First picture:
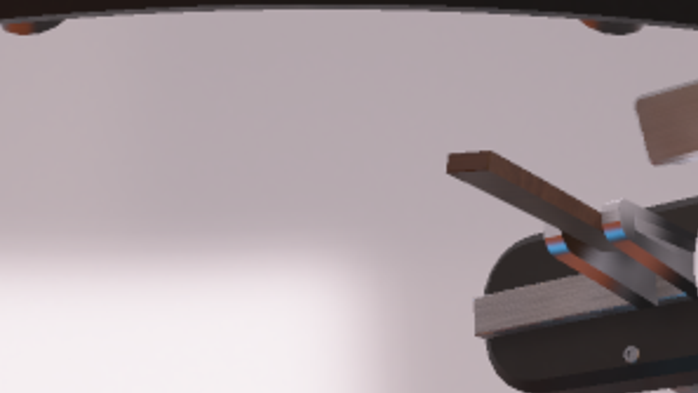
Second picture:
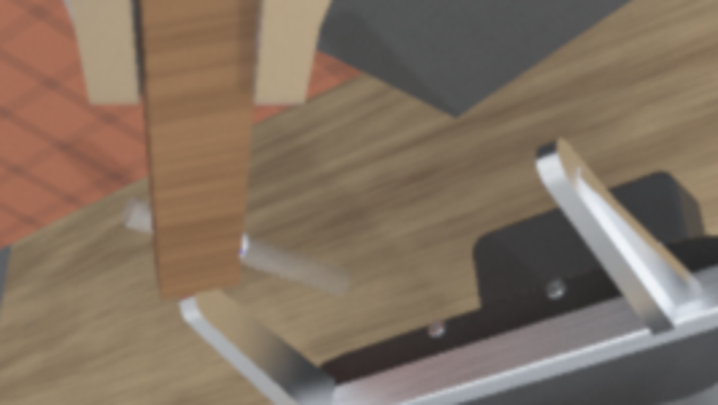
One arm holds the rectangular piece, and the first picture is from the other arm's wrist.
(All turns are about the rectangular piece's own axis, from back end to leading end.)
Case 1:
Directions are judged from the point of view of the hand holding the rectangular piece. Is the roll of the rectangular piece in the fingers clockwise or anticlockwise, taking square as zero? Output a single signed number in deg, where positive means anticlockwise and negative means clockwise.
12
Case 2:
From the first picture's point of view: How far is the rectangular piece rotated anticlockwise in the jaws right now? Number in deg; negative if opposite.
-12
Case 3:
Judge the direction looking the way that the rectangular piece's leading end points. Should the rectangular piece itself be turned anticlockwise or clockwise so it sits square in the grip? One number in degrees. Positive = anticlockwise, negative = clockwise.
-12
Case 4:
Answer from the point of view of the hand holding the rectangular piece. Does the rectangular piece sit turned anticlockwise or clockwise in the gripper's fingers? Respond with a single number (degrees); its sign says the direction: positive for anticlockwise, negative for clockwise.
12
